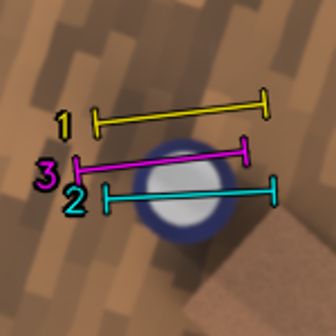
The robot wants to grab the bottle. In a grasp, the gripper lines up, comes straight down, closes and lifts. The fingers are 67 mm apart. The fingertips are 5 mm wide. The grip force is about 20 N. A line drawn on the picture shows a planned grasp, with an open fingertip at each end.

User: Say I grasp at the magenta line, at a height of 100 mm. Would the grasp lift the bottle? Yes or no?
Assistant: No
